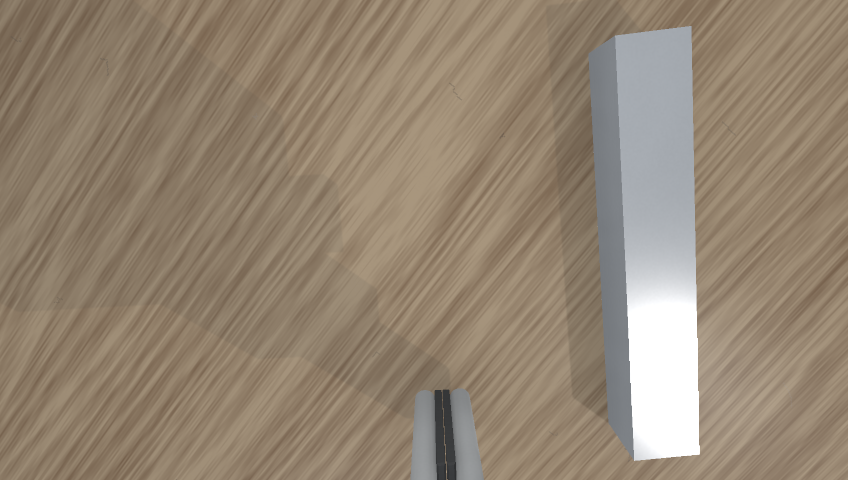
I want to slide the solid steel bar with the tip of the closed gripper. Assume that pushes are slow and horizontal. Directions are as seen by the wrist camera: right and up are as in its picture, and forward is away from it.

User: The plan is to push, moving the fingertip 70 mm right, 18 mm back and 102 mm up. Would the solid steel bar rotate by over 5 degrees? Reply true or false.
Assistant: true
